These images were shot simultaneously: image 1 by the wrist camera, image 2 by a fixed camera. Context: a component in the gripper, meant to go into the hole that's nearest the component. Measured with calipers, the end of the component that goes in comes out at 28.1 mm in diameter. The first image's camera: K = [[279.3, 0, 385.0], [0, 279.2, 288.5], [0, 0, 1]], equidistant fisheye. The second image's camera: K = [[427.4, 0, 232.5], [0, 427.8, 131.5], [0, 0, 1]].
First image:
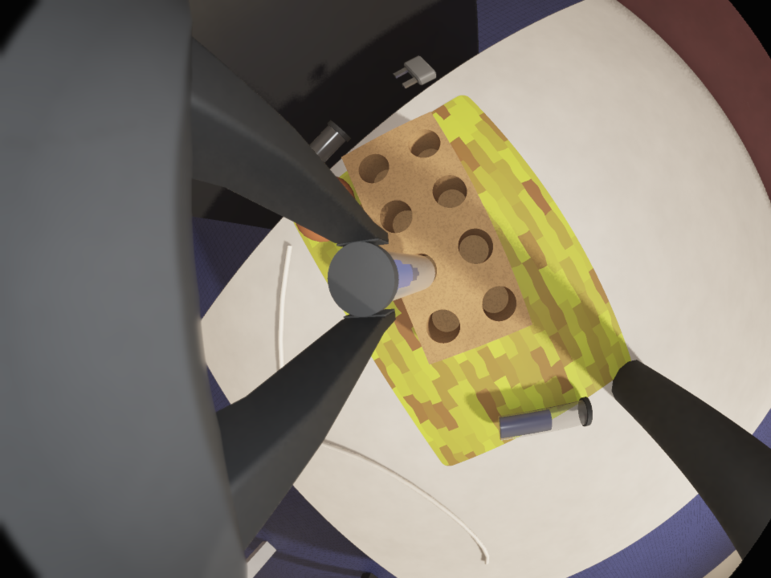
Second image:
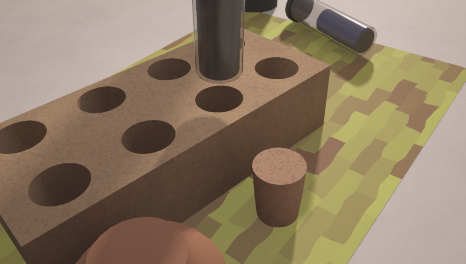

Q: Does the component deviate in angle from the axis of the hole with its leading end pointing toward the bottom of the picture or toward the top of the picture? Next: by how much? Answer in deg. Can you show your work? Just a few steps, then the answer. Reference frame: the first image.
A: Leading end at [418, 272]
50 mm back along its center line: [397, 275]
If it were straight, that would be at [404, 273]
The difference has a component of 1.3 px toward the bottom of the picture
At about 1.61 px/mm, that's 1.3 / 1.61 = 0.8 mm
Its back end leans asin(0.8 / 50) = 1° that way, so its leading end points toward the top of the picture
So: Up, 1°
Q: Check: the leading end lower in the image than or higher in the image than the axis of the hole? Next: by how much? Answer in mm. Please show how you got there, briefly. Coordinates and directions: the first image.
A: Leading end at [418, 272], hole at [419, 270]
Gap along the axis ≈ 18.1 mm
Pushed straight in, it lands at [421, 272]
Its miss has a component of 2.0 px toward the bottom of the picture
Scale that way ≈ 1.16 px/mm
Offset = 2.0 / 1.16 = 1.7 mm
So: Lower, 1.7 mm
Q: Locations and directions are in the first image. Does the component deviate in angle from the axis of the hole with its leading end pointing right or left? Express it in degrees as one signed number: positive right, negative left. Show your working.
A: Leading end at [418, 272]
50 mm back along its center line: [397, 275]
If it were straight, that would be at [404, 273]
The difference has a component of 6.9 px left
At about 1.57 px/mm, that's 6.9 / 1.57 = 4.4 mm
Its back end leans asin(4.4 / 50) = 5° that way, so its leading end points right
So: 5
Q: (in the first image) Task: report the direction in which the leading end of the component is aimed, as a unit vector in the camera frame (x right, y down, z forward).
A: [0.36, -0.08, 0.93]
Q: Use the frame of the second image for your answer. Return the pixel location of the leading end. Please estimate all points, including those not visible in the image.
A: [219, 71]
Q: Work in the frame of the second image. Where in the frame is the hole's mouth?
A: [219, 98]
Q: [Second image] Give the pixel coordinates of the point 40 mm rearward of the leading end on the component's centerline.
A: [218, 8]
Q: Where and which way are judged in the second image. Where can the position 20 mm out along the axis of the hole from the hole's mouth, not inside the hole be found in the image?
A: [217, 70]
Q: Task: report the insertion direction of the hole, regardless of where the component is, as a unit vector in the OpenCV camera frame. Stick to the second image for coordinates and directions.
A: [0.03, 0.78, 0.62]
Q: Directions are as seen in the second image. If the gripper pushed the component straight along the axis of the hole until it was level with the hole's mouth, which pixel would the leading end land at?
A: [220, 96]
